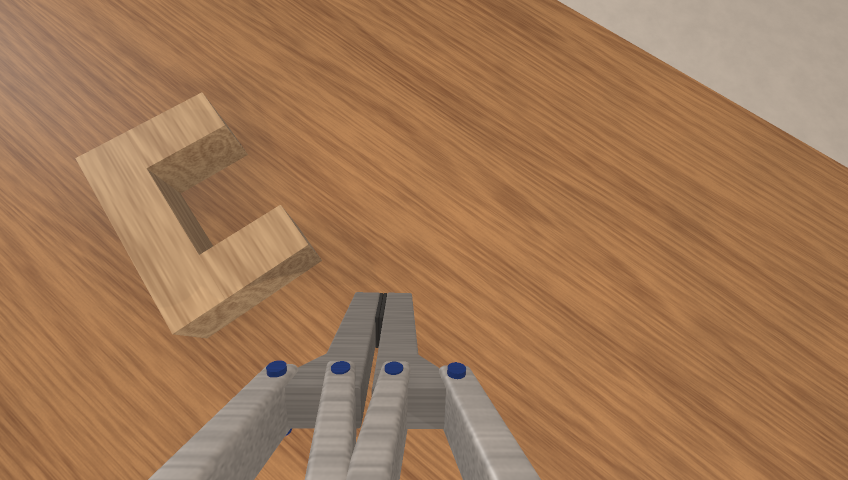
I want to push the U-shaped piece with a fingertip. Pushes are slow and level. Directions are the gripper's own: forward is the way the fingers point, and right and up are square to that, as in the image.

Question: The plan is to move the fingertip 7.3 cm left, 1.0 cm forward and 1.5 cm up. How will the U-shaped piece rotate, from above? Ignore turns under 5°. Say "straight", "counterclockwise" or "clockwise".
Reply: clockwise
